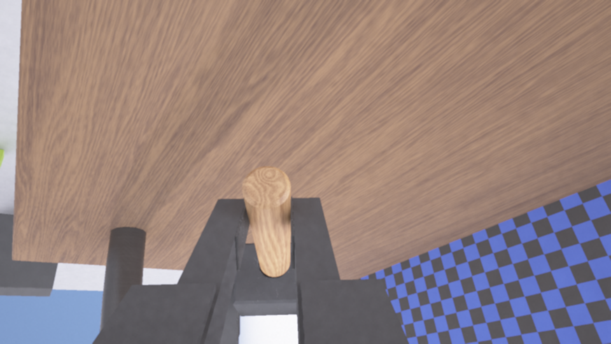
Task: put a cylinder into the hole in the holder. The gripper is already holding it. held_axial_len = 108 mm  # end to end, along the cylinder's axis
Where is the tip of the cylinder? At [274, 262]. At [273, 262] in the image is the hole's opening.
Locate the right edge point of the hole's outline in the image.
[288, 260]

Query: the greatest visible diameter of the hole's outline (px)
30 px

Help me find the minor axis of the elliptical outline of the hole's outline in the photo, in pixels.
29 px

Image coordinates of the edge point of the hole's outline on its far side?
[271, 248]

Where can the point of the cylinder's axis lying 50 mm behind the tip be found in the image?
[271, 235]

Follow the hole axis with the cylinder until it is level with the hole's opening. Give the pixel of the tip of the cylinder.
[275, 269]

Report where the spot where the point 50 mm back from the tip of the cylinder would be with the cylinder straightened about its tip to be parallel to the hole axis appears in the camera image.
[271, 235]

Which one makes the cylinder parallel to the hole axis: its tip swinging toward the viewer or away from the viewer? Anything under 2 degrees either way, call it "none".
none

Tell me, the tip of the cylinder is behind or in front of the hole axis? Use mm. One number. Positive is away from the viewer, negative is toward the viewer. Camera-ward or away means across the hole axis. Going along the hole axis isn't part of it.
-5

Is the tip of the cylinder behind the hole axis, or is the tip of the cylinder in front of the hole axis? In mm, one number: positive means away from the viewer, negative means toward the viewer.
-5
